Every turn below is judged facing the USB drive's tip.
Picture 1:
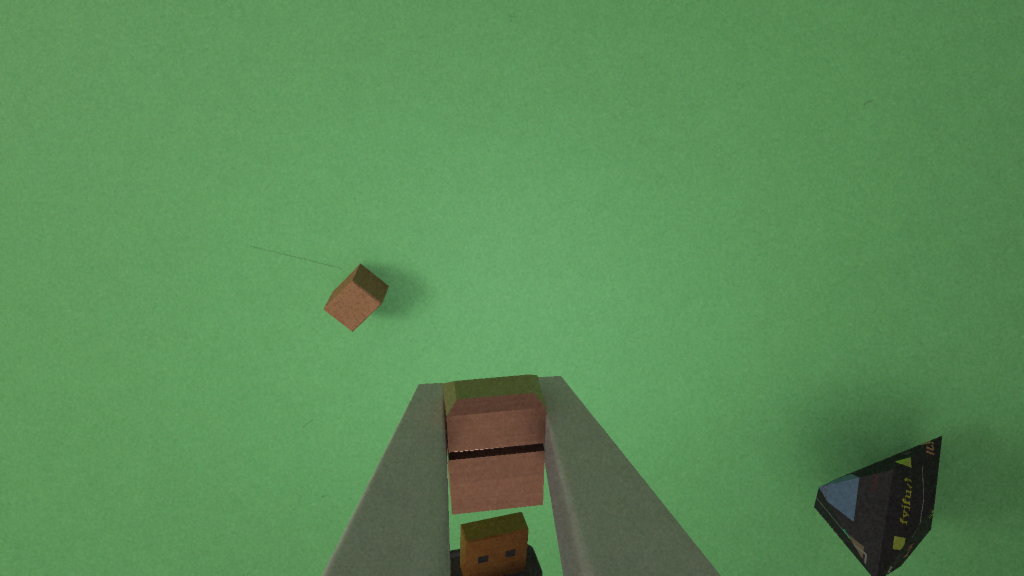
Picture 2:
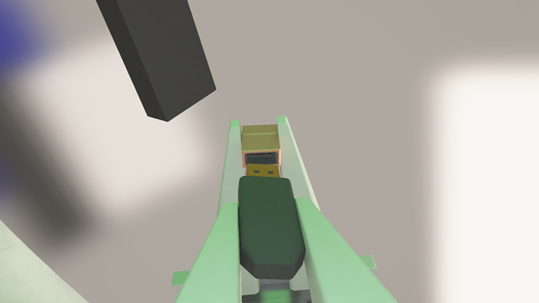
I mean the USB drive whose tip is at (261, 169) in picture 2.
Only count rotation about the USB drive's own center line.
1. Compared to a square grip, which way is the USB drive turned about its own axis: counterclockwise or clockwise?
Counterclockwise
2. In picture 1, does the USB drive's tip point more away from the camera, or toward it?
Toward
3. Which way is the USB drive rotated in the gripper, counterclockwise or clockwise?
Counterclockwise
